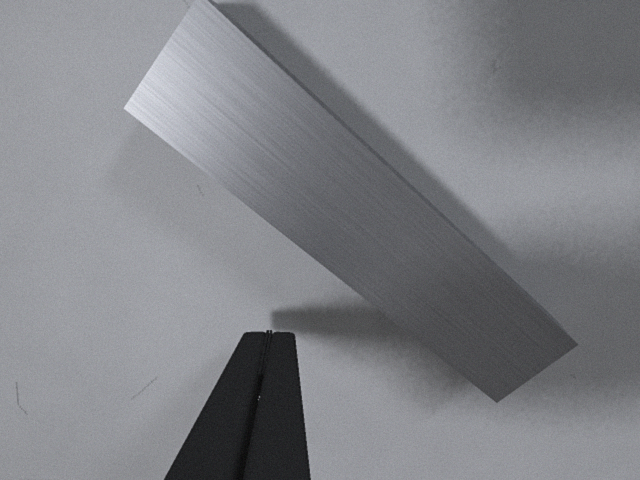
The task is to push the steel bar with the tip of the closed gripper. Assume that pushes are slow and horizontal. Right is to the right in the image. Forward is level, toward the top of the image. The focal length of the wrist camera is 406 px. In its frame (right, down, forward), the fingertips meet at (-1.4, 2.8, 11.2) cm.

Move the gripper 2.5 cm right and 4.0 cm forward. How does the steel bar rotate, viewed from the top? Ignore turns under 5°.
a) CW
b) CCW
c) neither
a

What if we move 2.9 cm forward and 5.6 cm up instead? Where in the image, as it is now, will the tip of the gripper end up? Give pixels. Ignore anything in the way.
(207, 430)
